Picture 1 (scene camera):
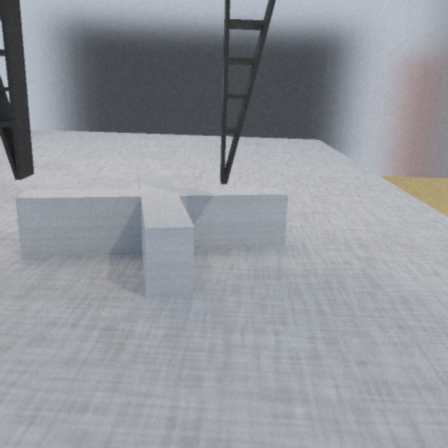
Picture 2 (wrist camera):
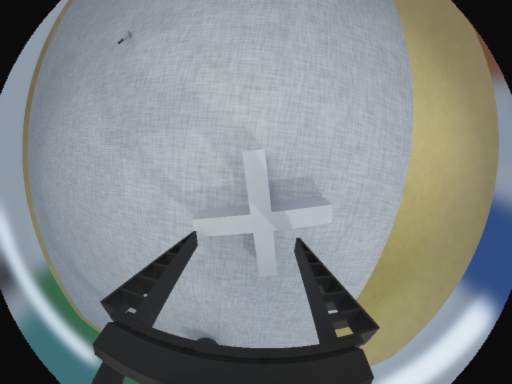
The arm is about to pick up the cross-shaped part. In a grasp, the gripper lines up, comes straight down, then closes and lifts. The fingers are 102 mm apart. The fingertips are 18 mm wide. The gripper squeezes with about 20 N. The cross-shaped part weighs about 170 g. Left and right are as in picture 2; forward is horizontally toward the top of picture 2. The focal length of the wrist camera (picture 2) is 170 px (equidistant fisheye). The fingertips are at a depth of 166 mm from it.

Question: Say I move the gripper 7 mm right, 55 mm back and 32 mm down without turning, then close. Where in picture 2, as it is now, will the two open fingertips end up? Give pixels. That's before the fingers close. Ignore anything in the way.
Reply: [216, 262] and [291, 265]

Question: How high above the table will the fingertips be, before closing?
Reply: 11 mm

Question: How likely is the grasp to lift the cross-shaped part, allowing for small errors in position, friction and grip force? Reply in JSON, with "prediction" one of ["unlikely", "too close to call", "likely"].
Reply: {"prediction": "likely"}

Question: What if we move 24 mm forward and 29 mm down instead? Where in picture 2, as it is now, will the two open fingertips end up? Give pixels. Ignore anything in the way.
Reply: [203, 207] and [292, 212]

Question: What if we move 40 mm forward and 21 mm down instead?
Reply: [199, 196] and [294, 201]
